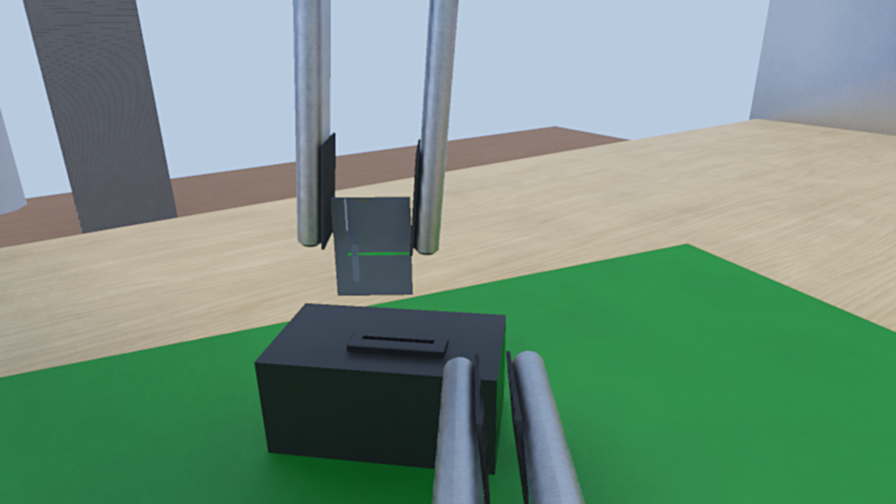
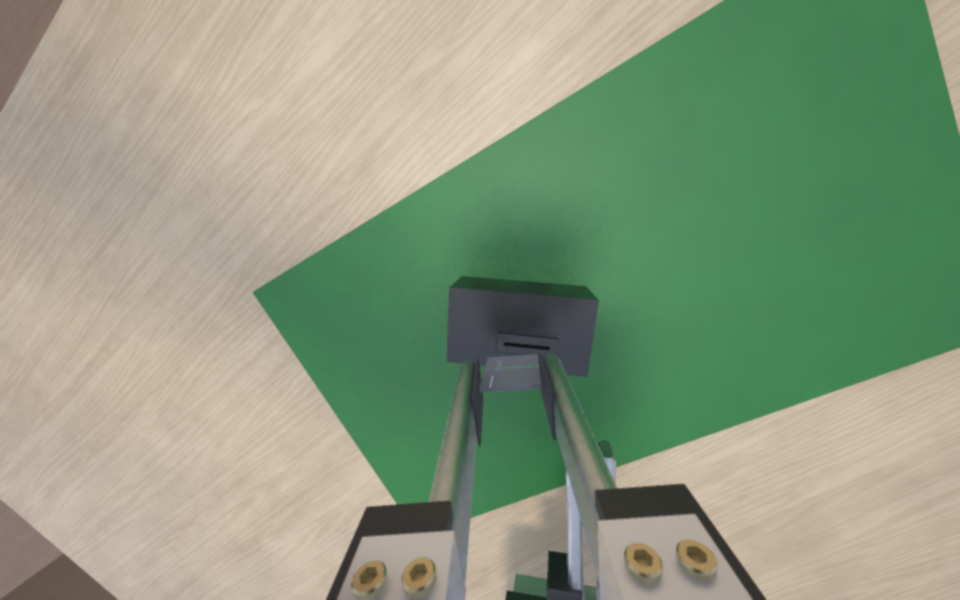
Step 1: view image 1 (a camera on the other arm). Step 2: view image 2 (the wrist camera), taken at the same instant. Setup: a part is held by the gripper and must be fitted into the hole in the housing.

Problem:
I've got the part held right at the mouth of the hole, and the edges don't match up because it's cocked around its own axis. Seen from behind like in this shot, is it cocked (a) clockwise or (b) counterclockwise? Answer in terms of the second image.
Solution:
b

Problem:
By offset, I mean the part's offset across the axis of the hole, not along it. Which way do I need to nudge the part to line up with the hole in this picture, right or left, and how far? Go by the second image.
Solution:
Right, 7 mm

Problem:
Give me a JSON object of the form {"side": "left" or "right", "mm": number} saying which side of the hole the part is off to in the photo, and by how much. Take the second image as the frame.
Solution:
{"side": "left", "mm": 7}

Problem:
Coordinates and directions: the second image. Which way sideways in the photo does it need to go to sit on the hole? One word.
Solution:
right

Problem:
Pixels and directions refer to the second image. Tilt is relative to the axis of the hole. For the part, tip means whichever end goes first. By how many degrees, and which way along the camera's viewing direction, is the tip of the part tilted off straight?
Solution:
2.8° away from the camera
